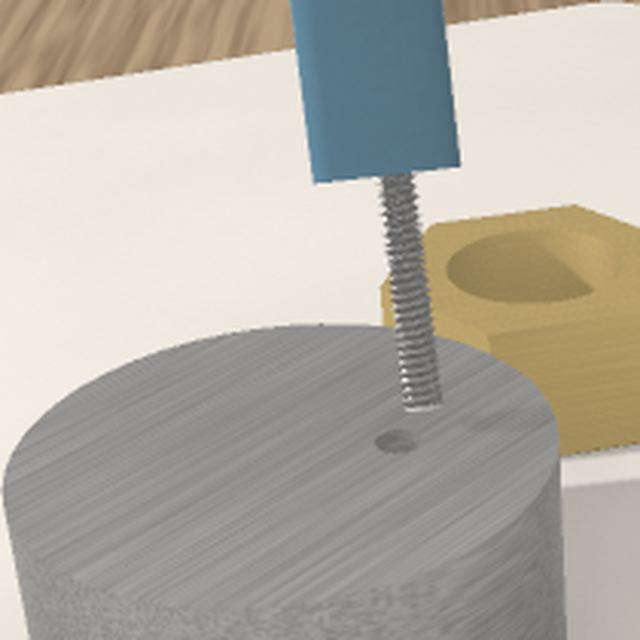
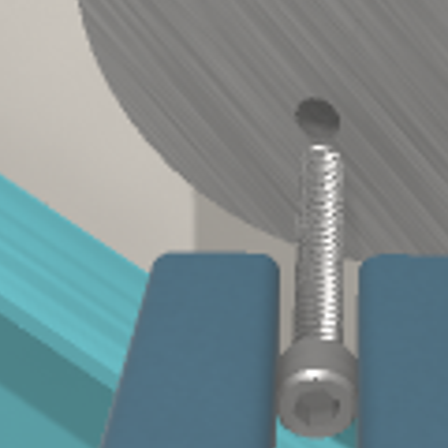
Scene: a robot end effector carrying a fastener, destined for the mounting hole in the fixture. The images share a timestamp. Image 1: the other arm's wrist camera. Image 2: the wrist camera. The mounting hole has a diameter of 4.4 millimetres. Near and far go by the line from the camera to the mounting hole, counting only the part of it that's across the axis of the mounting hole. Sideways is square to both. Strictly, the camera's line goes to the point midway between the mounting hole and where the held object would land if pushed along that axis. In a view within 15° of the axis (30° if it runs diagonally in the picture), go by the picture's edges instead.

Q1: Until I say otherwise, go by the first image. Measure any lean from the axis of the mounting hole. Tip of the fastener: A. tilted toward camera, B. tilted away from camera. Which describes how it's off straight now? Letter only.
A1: A

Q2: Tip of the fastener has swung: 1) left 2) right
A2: 2

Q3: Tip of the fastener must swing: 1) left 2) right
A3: 1

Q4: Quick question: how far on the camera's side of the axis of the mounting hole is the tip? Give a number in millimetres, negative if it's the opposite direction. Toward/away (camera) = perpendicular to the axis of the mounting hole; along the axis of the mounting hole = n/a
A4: -1.3

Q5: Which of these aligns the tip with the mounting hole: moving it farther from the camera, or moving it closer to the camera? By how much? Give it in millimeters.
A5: 1.3 mm closer
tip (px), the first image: (424,408)
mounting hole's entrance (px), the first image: (398,441)
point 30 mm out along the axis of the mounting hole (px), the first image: (373,135)
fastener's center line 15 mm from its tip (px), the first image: (404,247)
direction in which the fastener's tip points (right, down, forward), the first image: [0.11, 0.99, 0.12]
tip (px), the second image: (321,161)
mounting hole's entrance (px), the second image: (318,119)
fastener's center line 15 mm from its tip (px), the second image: (319,272)
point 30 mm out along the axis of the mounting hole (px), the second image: (175,345)
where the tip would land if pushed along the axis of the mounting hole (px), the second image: (331,146)
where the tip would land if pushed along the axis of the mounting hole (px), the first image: (425,431)

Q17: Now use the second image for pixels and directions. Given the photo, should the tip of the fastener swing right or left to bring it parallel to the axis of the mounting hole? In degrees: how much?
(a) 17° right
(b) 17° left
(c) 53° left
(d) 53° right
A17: a

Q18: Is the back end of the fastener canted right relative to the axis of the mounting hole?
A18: yes
